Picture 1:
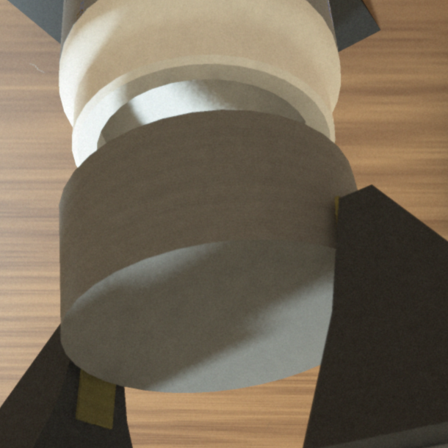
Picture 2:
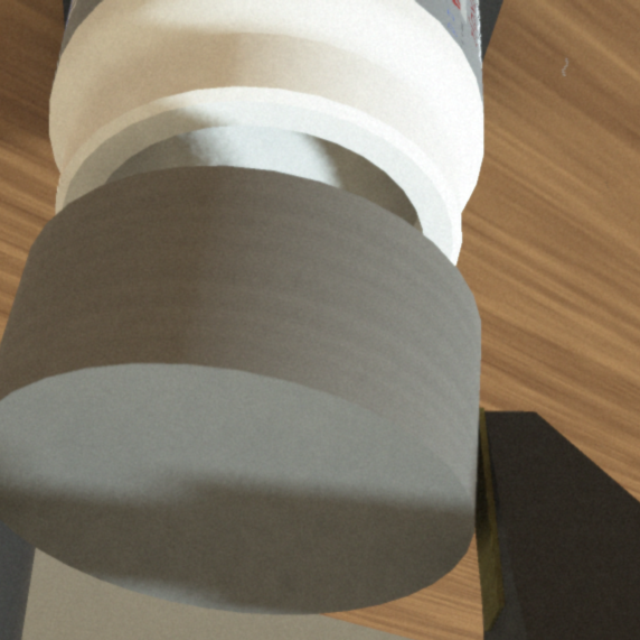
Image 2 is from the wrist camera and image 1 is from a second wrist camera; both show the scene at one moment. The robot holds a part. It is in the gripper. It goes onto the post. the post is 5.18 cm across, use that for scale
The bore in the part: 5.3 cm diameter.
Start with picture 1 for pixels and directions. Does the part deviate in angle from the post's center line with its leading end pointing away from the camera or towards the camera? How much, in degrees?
Away, 1.2 degrees
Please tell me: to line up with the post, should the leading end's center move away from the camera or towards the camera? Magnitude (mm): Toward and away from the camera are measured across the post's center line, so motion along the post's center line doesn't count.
Towards, 0.3 mm
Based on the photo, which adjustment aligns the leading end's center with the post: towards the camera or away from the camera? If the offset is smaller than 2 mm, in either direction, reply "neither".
neither
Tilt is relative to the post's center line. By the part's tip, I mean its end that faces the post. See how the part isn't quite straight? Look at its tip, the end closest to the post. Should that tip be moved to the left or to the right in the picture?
Right
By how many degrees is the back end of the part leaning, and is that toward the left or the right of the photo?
3.9°, toward the right.
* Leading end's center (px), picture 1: [209, 212]
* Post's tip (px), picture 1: [205, 156]
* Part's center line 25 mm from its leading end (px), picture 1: [225, 329]
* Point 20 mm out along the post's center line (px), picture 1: [210, 241]
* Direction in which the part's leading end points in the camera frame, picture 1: [-0.13, -0.85, 0.51]
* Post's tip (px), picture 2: [256, 248]
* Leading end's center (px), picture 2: [249, 331]
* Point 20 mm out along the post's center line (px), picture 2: [245, 379]
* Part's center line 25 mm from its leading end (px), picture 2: [218, 511]
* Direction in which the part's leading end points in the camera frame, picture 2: [0.13, -0.84, 0.52]
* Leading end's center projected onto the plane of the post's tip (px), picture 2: [257, 246]
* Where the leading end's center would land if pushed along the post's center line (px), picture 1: [206, 157]
